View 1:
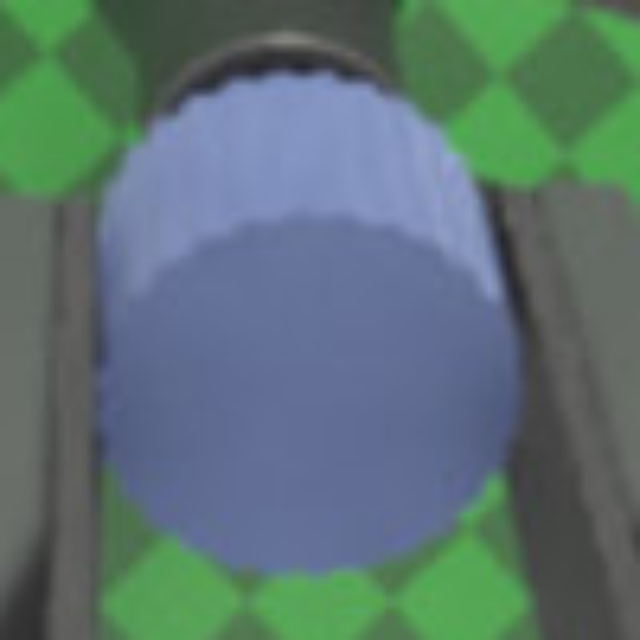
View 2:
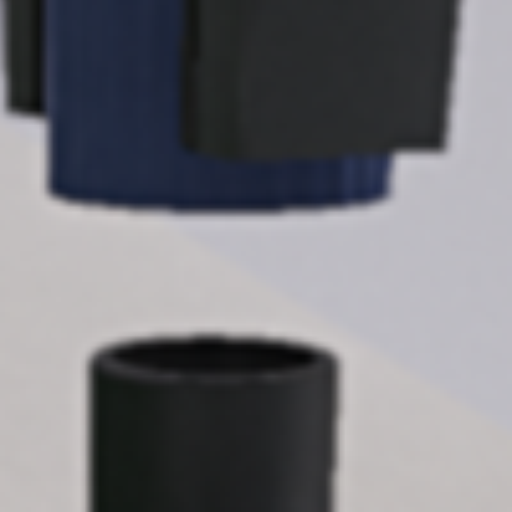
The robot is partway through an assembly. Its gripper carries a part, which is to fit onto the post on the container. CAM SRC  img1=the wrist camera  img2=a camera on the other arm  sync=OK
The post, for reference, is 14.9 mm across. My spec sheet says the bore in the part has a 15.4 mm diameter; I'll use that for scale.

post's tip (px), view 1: (279, 166)
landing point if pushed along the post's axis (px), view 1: (279, 166)
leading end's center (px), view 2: (218, 193)

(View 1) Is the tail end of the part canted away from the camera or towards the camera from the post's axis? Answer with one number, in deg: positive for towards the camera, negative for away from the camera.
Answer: 0
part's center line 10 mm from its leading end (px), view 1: (302, 352)
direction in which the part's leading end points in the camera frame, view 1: [-0.02, -0.52, 0.85]
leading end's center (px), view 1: (290, 250)
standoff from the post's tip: 9.3 mm
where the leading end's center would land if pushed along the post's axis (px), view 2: (214, 355)
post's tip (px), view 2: (214, 355)
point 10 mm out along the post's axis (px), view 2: (218, 181)
